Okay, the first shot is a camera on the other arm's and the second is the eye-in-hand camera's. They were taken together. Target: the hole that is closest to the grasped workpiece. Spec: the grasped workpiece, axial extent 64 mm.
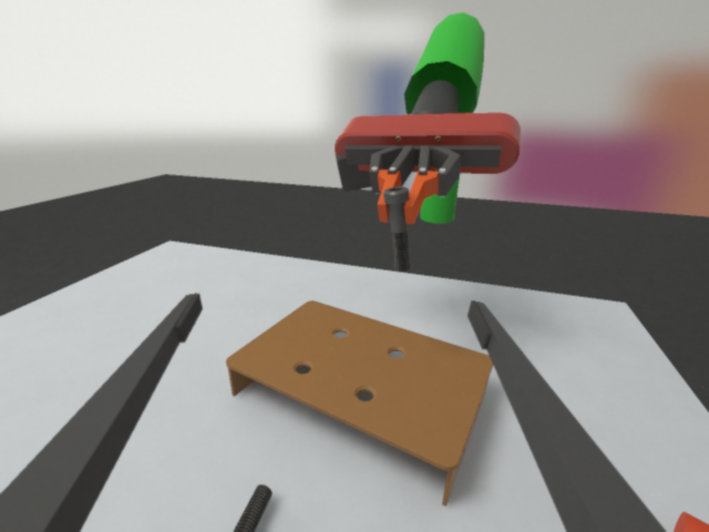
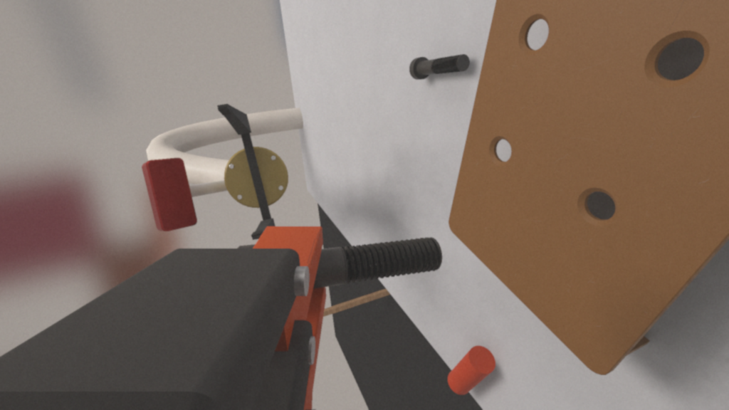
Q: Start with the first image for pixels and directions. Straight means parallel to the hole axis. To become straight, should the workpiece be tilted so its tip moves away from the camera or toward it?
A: It should be tilted so its tip moves toward the camera.

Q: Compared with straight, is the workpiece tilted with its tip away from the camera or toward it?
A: It's tilted with its tip away from the camera.

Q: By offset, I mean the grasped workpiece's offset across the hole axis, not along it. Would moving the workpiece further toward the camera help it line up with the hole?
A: No

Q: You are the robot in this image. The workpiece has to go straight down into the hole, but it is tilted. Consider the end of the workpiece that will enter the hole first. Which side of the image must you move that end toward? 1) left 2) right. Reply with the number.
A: 1

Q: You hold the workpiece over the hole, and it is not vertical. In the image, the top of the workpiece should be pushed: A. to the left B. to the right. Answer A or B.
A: B

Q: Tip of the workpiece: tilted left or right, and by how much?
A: Right by 8°
